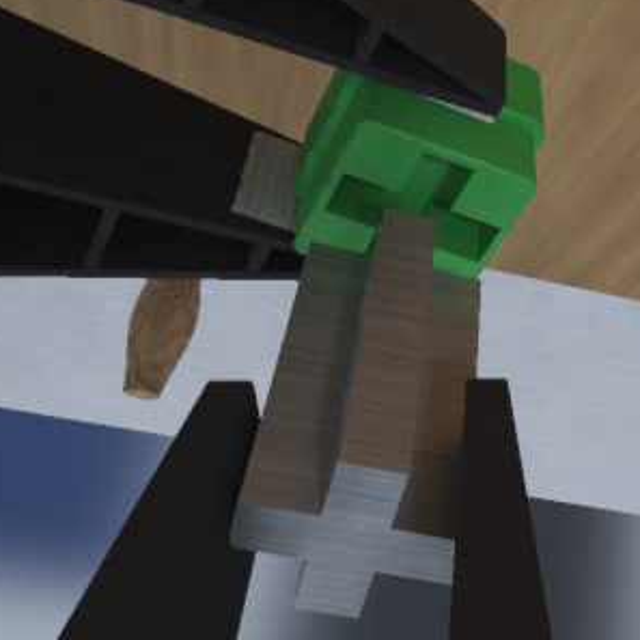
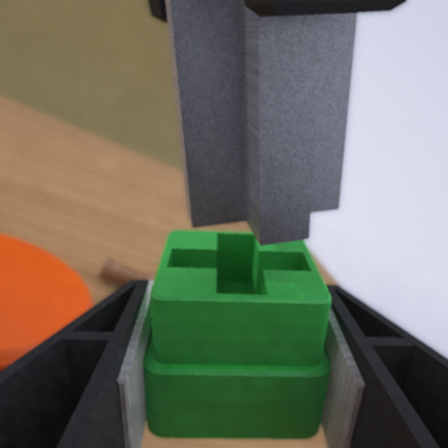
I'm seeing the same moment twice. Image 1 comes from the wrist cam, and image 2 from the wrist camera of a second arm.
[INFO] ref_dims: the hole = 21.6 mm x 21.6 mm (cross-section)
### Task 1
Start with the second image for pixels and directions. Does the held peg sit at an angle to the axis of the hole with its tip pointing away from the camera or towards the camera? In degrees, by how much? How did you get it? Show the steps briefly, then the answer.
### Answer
If it were straight, the held peg would be seen about 72° from end-on
It's seen about 67° from end-on
Its rear end leans 72 - 67 = 5° towards the camera, so its tip points away from the camera
So: away, 5°
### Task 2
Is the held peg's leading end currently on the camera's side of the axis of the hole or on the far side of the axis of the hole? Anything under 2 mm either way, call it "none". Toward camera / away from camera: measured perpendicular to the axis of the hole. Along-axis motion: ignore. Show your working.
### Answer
The second image: tip at (261, 210), hole at (238, 259)
The first image: tip at (391, 280), hole at (413, 219)
Let g be the gap along the axis, d the offset away from the second image's camera, and s the offset to the right in the second image
s ≈ 3.0 mm
In the second image it looks 7.3 mm out along the axis: 0.9 g + 0.43 d - 0.01 s = 7.3
In the first image it looks -2.2 mm across the axis (right is positive): 0.9 d - 0.44 s = -2.2
Solving: g = 8.6 mm, d = -1.0 mm
So: none
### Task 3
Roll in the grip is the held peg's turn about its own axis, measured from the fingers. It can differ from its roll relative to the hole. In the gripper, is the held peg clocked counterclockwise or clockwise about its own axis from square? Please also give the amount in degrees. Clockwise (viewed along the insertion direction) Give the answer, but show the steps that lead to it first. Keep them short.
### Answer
Across its tip, its midline runs from (189, 218) to (330, 201)
Square in the fingers, that would run from (195, 227) to (319, 194)
So it's rolled about 17° clockwise
So: clockwise, 17°
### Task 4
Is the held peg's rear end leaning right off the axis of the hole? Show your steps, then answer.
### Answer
Tip at (261, 210)
20 mm back along its center line: (260, 56)
If it were straight, that would be at (273, 56)
The difference has a component of 12.9 px left
At about 8.17 px/mm, that's 12.9 / 8.17 = 1.6 mm
Its rear end leans asin(1.6 / 20) = 5° that way, so its tip points right
So: no
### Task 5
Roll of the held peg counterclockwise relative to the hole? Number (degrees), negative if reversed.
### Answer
11
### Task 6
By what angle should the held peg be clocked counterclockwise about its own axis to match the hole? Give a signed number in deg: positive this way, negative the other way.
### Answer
-11
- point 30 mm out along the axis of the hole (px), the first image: (399, 414)
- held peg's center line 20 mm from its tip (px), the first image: (371, 402)
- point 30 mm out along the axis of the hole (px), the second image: (250, 43)
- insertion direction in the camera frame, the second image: [-0.04, 0.90, 0.42]
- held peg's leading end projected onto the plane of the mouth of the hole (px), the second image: (257, 263)
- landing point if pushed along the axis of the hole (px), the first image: (395, 231)
